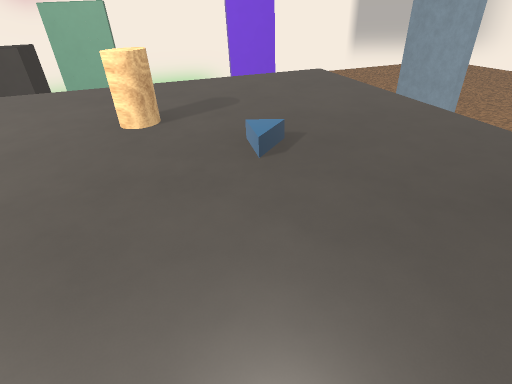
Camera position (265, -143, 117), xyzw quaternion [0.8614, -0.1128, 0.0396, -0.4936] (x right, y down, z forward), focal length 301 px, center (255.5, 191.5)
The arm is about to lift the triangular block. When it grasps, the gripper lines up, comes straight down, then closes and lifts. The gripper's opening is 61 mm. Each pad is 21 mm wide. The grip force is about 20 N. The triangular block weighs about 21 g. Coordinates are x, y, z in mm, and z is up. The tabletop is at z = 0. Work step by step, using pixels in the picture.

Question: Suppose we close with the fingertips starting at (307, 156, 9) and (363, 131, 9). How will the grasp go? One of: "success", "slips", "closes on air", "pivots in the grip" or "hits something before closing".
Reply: Open fingertips: (233, 135) and (292, 136)
Their height above the table: 9 mm
Way in: clear.
The fingers overlap it by 12 mm from their tips.
Width at the pads: 35 mm
Once gripped, the pads press on it about 20° from head-on.
Weight: about 21 g
Center of mass: (263, 134), 1 mm horizontally from the middle of where it's gripped
The pads can hold that.
Answer: success
